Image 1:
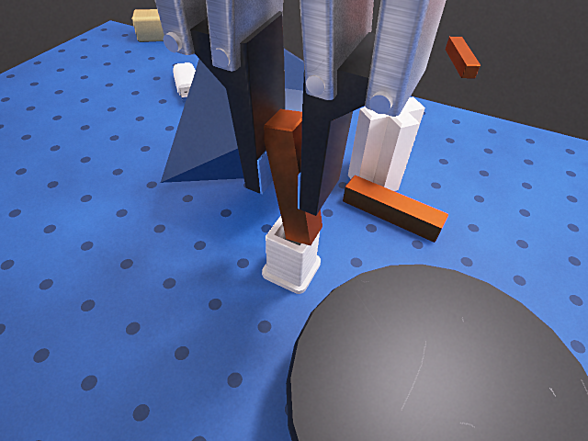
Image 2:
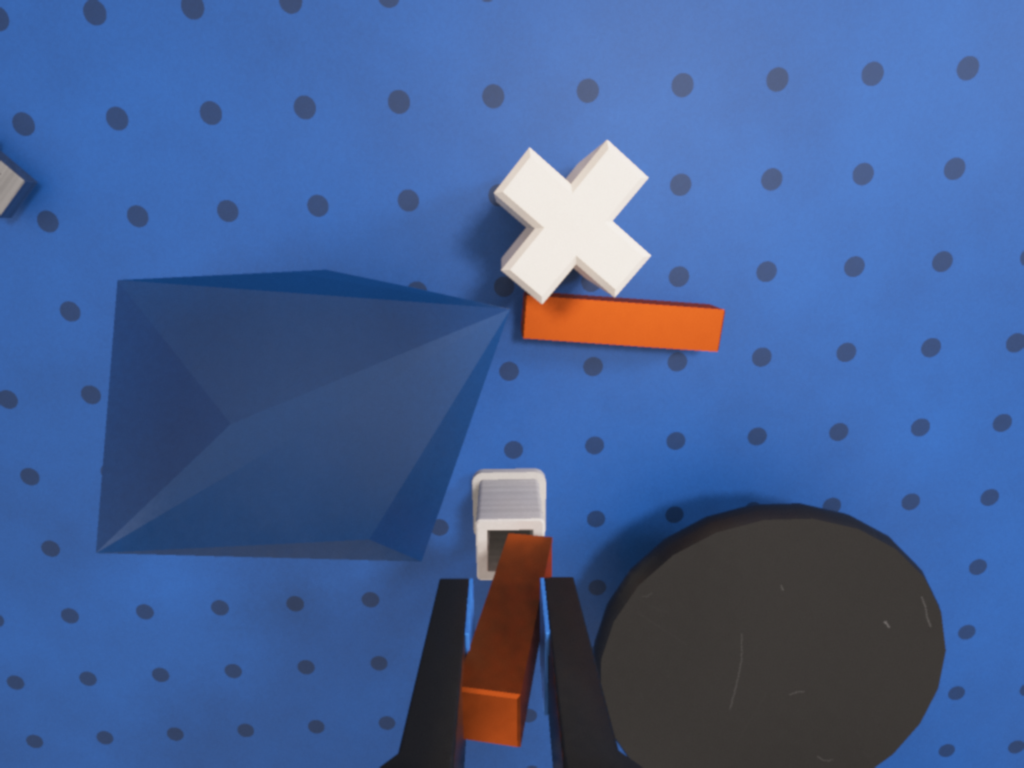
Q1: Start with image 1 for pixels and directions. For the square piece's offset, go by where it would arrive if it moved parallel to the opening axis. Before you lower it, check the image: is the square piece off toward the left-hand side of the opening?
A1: No
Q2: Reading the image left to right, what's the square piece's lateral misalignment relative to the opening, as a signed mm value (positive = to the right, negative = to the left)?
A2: +4.4 mm
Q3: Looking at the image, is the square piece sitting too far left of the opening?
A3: No
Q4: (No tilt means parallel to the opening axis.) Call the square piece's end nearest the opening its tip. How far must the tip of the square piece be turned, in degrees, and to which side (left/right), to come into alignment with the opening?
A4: 10 degrees, left
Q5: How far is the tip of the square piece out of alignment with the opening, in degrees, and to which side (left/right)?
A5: 10 degrees, right
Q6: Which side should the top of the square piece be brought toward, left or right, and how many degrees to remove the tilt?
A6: Right, 10°
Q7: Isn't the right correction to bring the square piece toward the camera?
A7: No
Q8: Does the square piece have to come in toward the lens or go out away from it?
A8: out
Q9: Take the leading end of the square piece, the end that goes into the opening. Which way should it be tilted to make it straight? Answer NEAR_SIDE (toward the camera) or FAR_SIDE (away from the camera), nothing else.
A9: FAR_SIDE
